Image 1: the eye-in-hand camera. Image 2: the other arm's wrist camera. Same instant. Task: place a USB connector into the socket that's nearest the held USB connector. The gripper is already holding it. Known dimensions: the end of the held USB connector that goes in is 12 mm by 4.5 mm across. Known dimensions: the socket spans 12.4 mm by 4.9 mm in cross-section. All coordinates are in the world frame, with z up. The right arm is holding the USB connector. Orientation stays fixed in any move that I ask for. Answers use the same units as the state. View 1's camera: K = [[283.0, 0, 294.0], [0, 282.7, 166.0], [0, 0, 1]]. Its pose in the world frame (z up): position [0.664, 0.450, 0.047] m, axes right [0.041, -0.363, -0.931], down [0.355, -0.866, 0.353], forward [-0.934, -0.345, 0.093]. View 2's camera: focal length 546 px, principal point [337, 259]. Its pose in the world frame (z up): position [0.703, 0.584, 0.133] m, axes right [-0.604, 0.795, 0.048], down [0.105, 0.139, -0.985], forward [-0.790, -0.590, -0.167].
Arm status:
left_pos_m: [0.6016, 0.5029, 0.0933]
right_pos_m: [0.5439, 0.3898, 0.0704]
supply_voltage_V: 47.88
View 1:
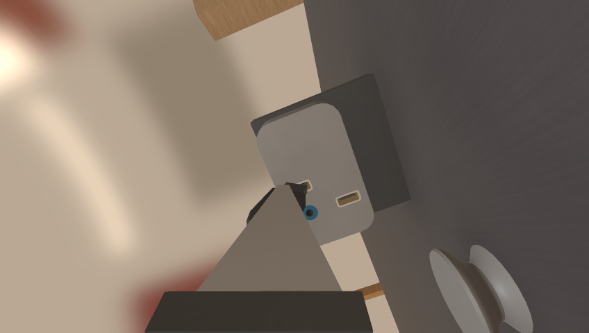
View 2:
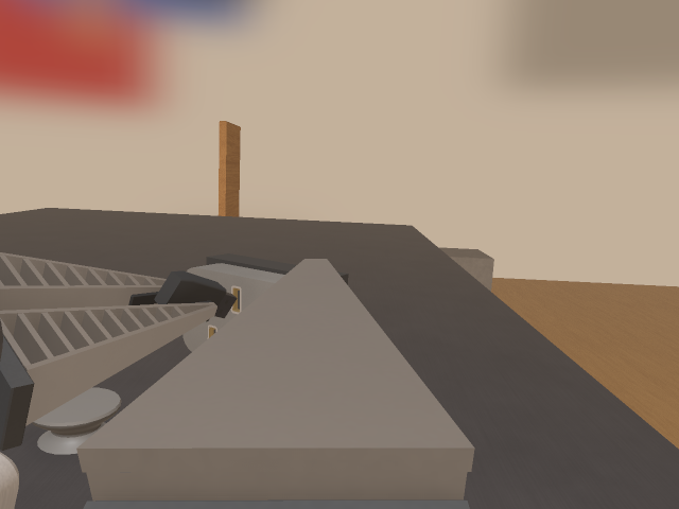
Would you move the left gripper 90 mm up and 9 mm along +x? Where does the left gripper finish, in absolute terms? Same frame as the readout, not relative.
[0.6106, 0.5029, 0.1833]
